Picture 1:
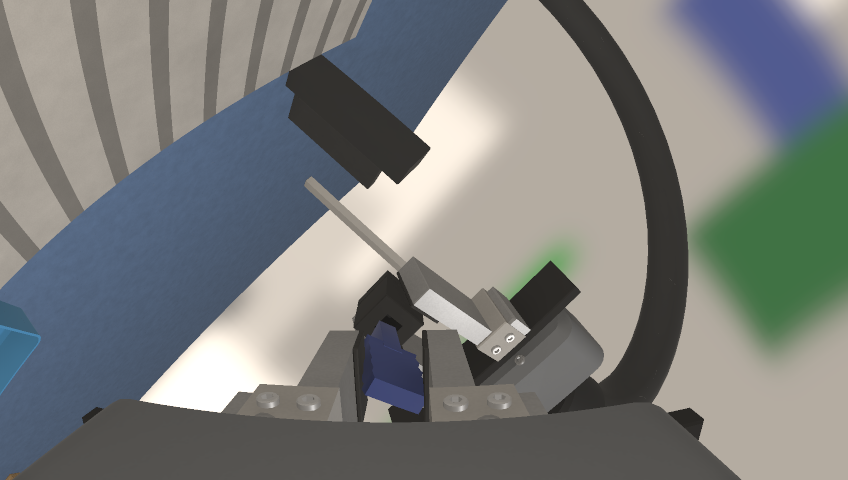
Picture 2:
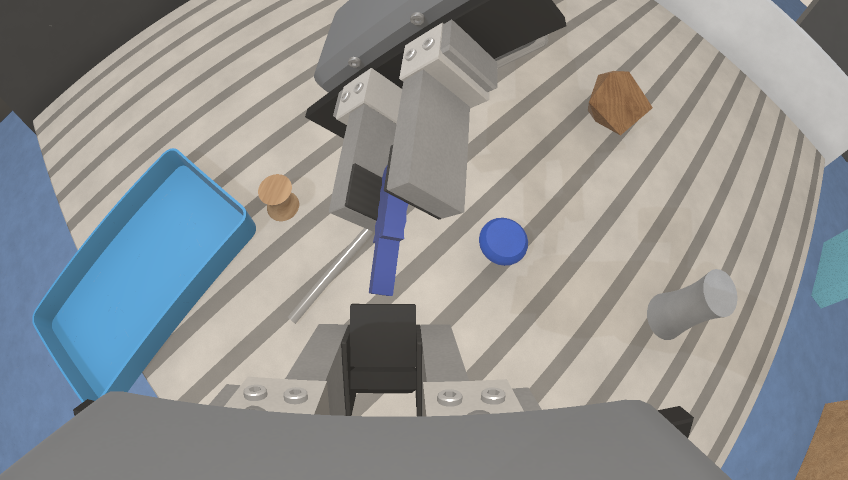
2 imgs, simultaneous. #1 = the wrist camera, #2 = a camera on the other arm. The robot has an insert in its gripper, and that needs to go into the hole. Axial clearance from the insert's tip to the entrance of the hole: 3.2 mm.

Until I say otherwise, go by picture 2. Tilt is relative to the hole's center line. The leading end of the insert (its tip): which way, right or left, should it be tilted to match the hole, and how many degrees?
Right, 7.2°
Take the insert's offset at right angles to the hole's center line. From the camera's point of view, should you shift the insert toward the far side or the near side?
The near side
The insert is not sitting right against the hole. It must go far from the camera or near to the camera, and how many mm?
Near to the camera, by 1.4 mm.
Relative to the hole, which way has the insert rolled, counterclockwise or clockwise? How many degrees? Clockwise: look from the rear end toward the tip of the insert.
counterclockwise, 13.6°
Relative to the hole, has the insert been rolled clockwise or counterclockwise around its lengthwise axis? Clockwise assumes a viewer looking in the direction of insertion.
counterclockwise
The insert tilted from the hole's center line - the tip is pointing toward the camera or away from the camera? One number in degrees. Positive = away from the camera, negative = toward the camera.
2.7
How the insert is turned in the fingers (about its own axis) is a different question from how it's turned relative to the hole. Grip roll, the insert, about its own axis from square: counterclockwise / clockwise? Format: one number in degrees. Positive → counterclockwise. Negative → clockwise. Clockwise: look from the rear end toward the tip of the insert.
-29.7
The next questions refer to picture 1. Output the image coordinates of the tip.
[383, 331]
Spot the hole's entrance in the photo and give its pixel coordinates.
[388, 326]
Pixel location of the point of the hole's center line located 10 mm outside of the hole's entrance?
[387, 340]
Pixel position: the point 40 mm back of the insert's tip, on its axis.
[396, 393]
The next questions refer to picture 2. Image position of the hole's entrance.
[384, 305]
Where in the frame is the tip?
[380, 294]
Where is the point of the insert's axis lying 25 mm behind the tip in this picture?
[391, 214]
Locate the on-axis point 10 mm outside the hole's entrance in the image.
[384, 271]
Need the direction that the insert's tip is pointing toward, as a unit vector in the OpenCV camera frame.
[-0.12, 0.98, -0.16]
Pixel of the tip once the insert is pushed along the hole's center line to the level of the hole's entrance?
[380, 305]
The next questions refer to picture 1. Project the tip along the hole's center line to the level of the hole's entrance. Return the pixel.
[383, 326]
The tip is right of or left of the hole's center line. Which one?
left
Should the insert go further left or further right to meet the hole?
right
